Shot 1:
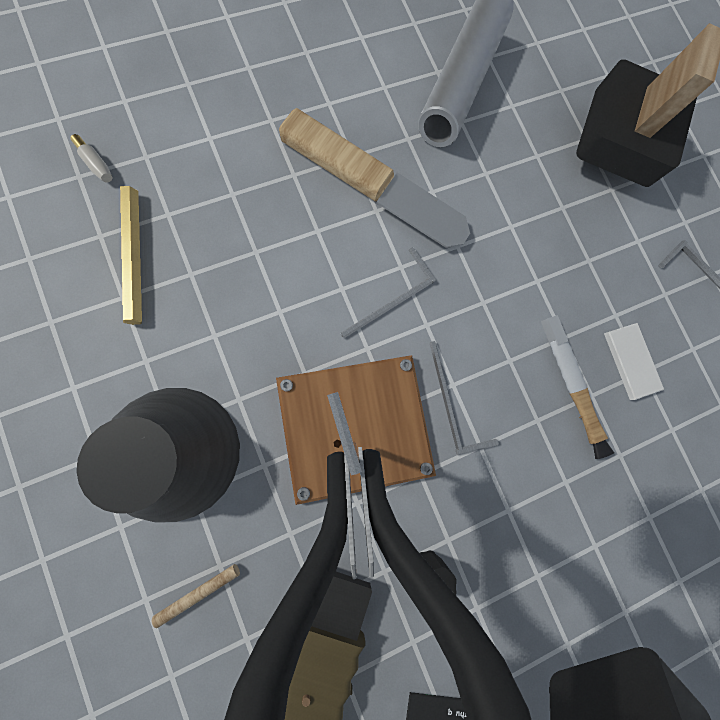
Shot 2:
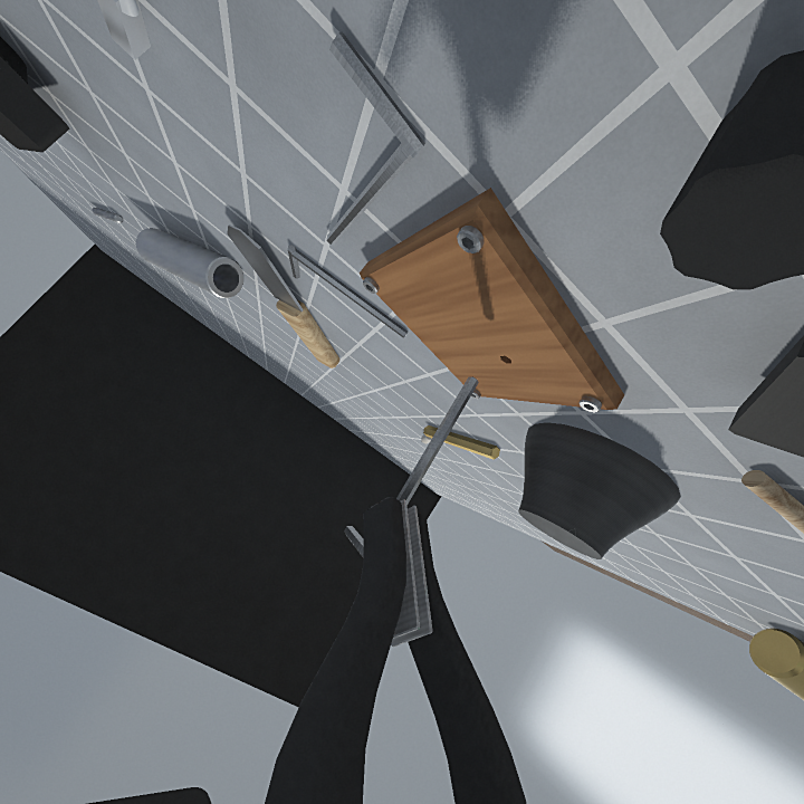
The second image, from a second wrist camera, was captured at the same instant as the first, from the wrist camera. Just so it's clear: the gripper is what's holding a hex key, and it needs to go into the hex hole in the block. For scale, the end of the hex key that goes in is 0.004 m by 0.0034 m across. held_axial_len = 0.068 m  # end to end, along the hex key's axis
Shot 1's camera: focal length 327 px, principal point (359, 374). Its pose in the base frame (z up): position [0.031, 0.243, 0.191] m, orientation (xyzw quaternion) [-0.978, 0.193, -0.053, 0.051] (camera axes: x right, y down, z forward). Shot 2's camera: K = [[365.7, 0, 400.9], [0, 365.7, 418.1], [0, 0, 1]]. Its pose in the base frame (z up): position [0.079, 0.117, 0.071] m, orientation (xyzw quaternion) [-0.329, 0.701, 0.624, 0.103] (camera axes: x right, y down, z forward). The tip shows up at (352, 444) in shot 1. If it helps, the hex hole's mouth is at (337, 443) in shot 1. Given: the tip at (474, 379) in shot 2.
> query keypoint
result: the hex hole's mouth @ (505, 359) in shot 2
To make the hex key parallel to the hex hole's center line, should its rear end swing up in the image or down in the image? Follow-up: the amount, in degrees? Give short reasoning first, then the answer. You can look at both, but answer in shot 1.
Tip at (352, 444)
50 mm back along its center line: (353, 458)
If it were straight, that would be at (361, 457)
The difference has a component of 1.4 px down in the image
At about 2.89 px/mm, that's 1.4 / 2.89 = 0.5 mm
Its rear end leans asin(0.5 / 50) = 1° that way, so its tip points up in the image
Answer: 1° up

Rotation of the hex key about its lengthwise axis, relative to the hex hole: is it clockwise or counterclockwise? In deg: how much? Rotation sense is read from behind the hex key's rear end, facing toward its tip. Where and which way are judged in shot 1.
Hard to tell from this view: somewhere between 19° clockwise and 13° counterclockwise. A closer look or another angle would help.

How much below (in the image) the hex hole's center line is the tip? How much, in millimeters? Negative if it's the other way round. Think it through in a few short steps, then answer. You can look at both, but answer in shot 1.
Tip at (352, 444), hex hole at (337, 443)
Gap along the axis ≈ 14.6 mm
Pushed straight in, it lands at (351, 442)
Its miss has a component of 1.3 px up in the image
Scale that way ≈ 1.85 px/mm
Offset = 1.3 / 1.85 = 0.7 mm
Answer: -0.7

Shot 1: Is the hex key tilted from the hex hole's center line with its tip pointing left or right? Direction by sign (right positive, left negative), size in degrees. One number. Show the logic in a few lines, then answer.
Tip at (352, 444)
50 mm back along its center line: (353, 458)
If it were straight, that would be at (361, 457)
The difference has a component of 7.8 px left
At about 2.81 px/mm, that's 7.8 / 2.81 = 2.8 mm
Its rear end leans asin(2.8 / 50) = 3° that way, so its tip points right
Answer: 3
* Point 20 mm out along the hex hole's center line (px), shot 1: (338, 447)
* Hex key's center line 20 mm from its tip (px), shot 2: (444, 429)
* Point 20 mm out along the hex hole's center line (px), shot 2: (477, 404)
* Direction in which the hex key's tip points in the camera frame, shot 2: [0.52, -0.84, 0.17]
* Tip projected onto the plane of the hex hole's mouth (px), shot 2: (495, 345)
